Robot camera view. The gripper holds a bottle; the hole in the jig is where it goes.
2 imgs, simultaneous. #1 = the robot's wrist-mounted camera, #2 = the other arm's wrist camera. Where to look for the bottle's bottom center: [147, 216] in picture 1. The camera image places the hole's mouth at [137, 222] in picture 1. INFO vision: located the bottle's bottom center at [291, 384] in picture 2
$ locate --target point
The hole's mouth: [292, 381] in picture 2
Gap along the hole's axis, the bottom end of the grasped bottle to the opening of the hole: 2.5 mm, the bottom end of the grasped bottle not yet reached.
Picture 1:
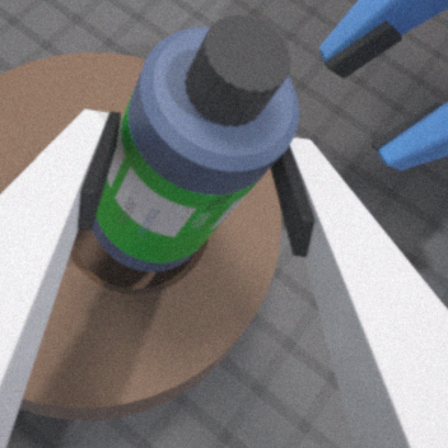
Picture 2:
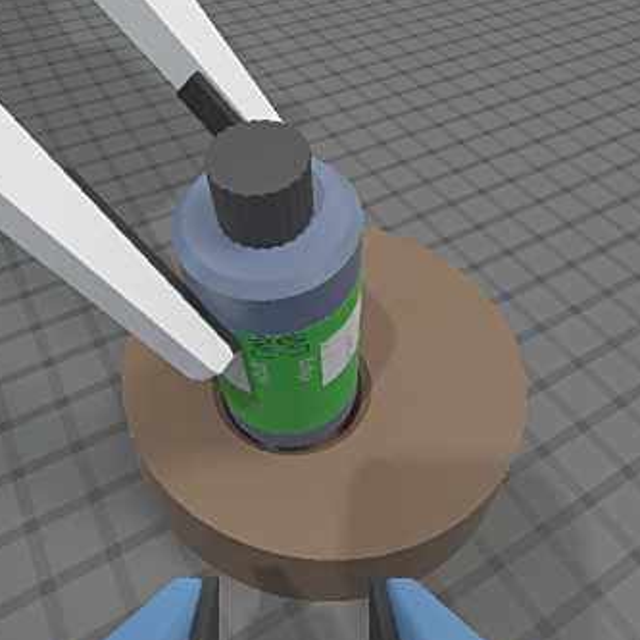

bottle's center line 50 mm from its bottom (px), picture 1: [205, 122]
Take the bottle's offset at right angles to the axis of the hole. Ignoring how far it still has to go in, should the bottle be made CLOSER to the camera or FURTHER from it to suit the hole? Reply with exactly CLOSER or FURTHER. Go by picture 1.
CLOSER
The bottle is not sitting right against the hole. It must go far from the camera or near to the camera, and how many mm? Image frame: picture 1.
Near to the camera, by 0.9 mm.
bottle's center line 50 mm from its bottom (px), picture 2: [272, 256]
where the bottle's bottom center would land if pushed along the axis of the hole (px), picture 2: [291, 390]
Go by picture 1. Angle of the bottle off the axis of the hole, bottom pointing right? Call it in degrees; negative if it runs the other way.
-10
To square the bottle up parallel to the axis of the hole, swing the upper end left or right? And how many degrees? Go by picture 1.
left, 10°
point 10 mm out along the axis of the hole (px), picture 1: [138, 206]
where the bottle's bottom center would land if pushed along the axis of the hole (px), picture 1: [146, 219]
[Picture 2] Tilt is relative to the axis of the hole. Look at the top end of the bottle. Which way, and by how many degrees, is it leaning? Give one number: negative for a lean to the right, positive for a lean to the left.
+4°
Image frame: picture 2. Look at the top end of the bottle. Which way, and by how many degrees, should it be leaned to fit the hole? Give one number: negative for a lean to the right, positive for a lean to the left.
-4°
